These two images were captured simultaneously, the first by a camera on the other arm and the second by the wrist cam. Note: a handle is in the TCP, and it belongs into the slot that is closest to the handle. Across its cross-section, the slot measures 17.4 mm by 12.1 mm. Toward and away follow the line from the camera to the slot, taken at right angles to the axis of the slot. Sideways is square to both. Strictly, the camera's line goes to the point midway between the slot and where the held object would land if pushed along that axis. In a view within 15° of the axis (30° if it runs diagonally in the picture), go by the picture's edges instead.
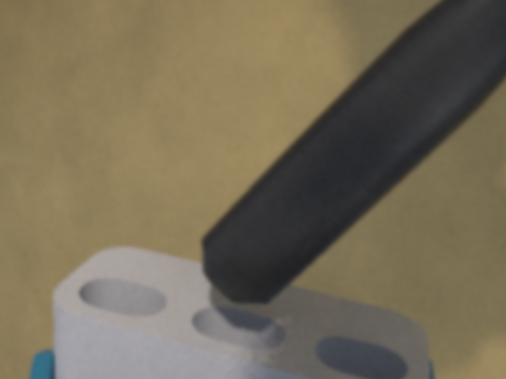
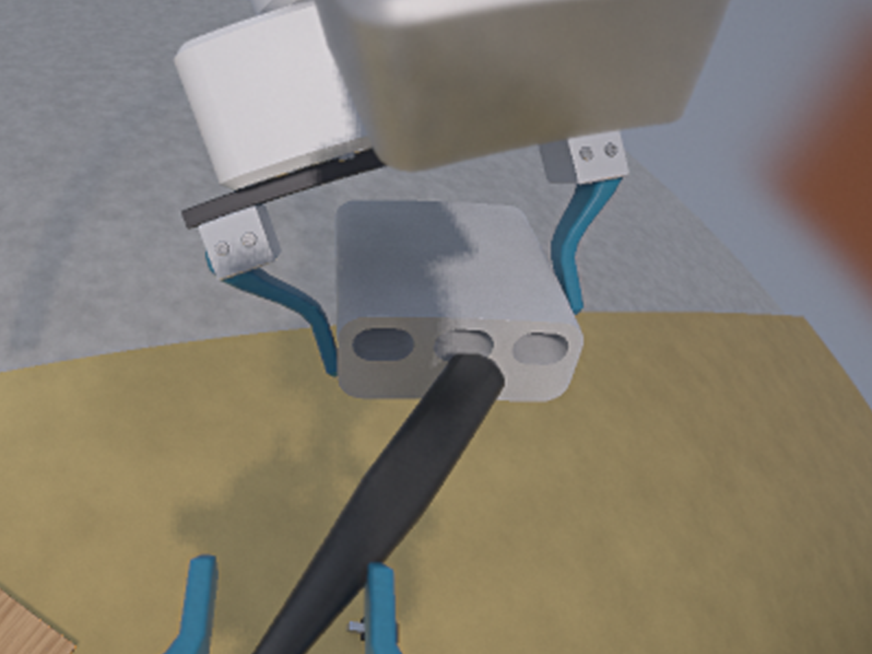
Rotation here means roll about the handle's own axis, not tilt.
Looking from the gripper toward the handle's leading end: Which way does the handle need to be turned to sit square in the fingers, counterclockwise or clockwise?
clockwise
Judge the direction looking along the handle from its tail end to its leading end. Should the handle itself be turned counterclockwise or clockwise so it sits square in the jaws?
clockwise
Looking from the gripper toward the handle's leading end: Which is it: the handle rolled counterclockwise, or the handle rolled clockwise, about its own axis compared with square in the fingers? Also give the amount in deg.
6.3 deg counterclockwise
